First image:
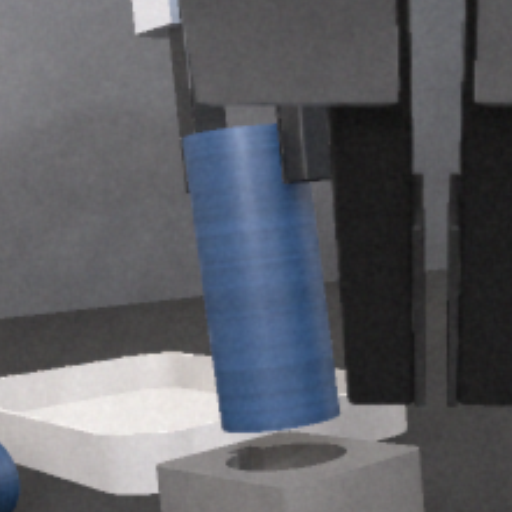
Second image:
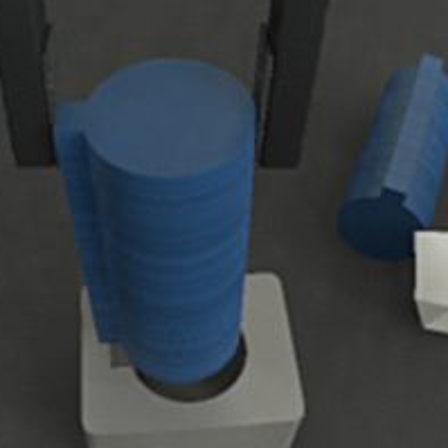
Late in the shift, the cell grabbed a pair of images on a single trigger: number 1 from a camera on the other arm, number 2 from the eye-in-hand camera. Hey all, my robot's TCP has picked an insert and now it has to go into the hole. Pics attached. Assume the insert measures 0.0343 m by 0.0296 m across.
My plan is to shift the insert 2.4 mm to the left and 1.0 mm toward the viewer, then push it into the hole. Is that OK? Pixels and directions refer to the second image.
No. That move goes the wrong way. Tilt the insert's top 3° to the right, pivoting on its leading end. Turn it 4° anticlockwise, as seen from its top. Move the insert 2.4 mm to the right and 1.0 mm toward the viewer. Then guide it straight in.
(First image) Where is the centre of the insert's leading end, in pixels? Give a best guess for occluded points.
(281, 421)
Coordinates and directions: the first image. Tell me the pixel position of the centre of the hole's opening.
(286, 456)
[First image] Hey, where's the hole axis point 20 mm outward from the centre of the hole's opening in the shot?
(278, 377)
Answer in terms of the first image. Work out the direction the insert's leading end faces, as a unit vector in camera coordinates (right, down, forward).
[0.12, 0.99, 0.10]
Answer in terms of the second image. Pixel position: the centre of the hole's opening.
(188, 349)
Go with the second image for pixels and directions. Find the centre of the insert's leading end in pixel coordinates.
(179, 328)
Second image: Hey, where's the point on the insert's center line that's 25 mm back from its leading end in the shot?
(176, 270)
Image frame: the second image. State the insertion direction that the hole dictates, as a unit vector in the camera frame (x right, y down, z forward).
[0.01, 0.72, 0.70]
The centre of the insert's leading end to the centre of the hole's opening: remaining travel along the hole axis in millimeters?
8.5 mm
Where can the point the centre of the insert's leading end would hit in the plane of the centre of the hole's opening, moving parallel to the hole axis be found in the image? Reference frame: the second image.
(178, 345)
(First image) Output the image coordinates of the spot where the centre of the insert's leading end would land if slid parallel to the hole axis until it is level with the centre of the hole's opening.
(284, 454)
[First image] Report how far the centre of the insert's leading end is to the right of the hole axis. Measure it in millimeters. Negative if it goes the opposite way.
-0.4
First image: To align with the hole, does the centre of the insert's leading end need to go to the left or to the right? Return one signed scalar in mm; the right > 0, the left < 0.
+0.4
